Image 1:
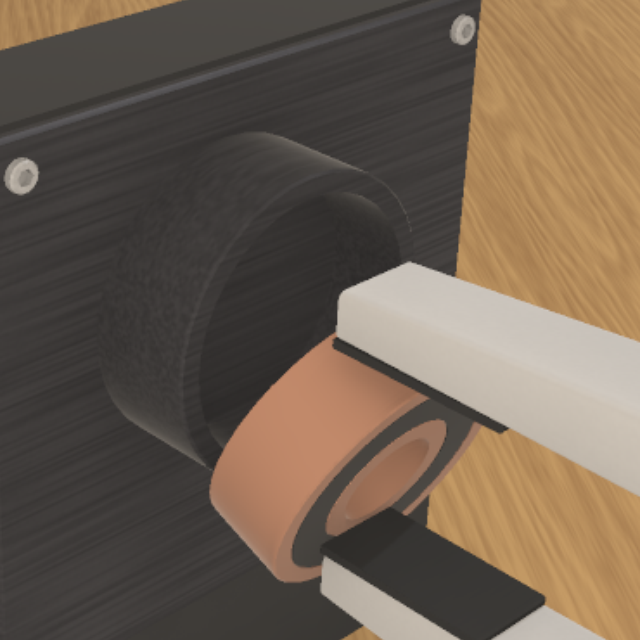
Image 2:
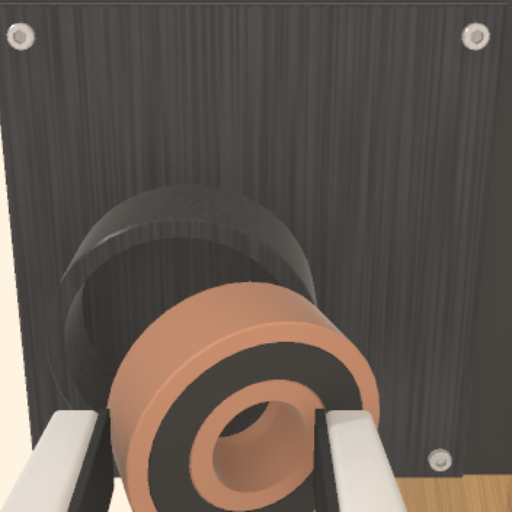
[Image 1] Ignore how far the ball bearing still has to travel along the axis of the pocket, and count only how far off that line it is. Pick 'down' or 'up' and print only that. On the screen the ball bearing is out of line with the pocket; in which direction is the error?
down

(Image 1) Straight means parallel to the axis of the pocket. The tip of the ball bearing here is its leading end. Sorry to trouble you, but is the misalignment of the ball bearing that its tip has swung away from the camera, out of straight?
No

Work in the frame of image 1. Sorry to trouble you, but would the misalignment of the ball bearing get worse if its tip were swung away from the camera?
No

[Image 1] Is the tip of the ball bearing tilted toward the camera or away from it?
toward

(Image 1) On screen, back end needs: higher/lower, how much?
Higher, 17°

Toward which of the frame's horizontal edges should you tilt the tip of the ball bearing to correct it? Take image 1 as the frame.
Toward the bottom edge

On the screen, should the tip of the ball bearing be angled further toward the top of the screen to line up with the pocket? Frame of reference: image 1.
No
